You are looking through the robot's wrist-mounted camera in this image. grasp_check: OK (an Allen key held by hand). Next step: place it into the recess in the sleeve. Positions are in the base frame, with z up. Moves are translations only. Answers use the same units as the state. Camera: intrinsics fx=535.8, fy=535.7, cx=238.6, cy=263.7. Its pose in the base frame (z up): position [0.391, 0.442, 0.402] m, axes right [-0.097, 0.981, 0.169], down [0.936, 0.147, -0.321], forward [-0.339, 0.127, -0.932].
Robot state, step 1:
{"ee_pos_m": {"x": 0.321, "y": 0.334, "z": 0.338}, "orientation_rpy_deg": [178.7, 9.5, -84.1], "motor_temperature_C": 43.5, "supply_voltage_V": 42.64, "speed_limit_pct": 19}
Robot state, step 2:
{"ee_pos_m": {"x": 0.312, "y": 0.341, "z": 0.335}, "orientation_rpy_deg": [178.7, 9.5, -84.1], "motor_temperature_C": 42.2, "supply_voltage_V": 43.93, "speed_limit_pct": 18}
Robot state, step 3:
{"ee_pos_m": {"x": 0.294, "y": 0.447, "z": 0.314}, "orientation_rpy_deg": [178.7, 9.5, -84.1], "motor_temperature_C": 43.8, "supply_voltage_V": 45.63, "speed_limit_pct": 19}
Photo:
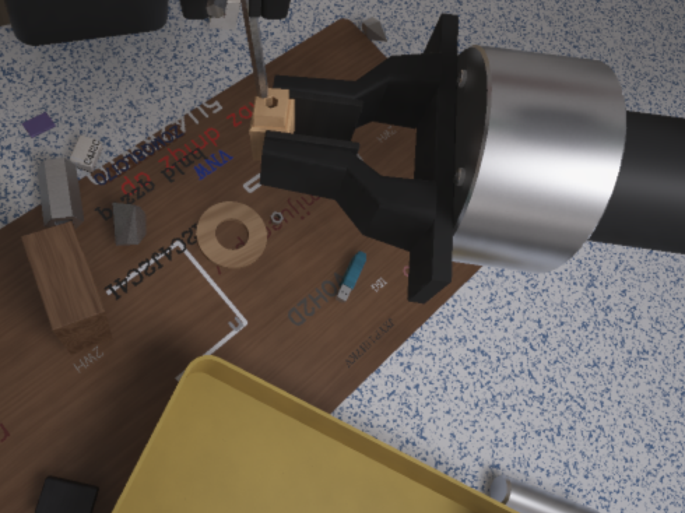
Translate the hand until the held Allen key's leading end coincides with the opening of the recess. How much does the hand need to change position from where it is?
{"x": 0.002, "y": 0.003, "z": 0.000}
